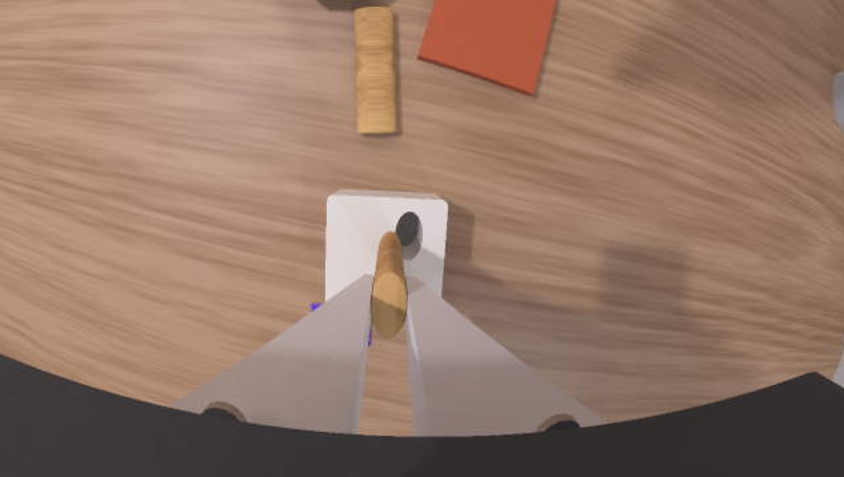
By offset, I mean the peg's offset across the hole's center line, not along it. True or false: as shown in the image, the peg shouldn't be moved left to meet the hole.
True

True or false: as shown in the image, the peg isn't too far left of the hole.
False

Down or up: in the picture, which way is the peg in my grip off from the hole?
down

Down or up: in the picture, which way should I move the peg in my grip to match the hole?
up
